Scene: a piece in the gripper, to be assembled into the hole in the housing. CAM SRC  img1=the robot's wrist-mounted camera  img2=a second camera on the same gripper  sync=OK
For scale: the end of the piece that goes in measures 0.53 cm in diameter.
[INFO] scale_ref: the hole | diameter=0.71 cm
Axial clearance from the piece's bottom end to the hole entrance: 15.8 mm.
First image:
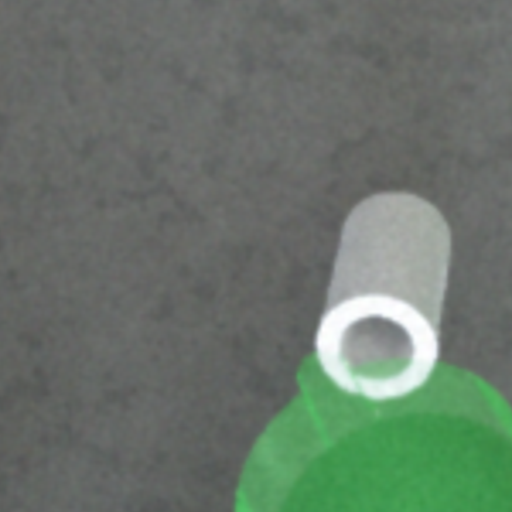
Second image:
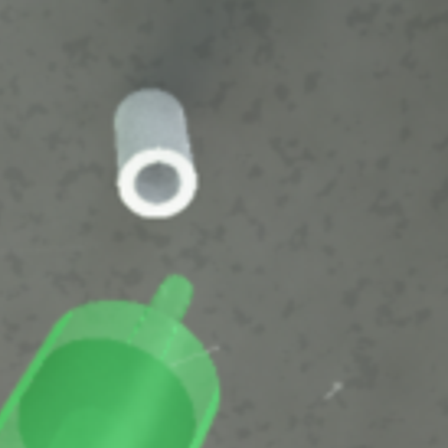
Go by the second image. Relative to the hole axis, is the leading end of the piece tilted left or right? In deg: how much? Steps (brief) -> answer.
Leading end at (178, 288)
30 mm back along its center line: (105, 423)
If it were straight, that would be at (196, 423)
The difference has a component of 90.4 px left
At about 8.44 px/mm, that's 90.4 / 8.44 = 10.7 mm
Its rear end leans asin(10.7 / 30) = 21° that way, so its leading end points right
Answer: Right, 21°
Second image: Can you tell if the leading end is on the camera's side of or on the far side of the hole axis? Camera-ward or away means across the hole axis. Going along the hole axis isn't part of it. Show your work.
The second image: leading end at (178, 288), hole at (157, 183)
The first image: leading end at (322, 373), hole at (376, 347)
Let g be the gap along the axis, d the offset away from the second image's camera, and s the offset to the right in the second image
s ≈ 0.9 mm
In the second image it looks 14.3 mm out along the axis: 0.47 g + 0.88 d = 14.3
In the first image it looks 2.8 mm out along the axis: 0.54 g - 0.77 d + 0.35 s = 2.8
Solving: g = 15.8 mm, d = 7.8 mm
Answer: Far side
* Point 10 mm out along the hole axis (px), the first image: (365, 409)
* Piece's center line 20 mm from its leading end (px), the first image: (384, 491)
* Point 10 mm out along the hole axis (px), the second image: (162, 218)
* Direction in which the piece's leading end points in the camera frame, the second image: [0.33, -0.57, 0.75]
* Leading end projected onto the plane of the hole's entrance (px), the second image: (170, 230)
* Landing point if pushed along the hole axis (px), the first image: (343, 276)
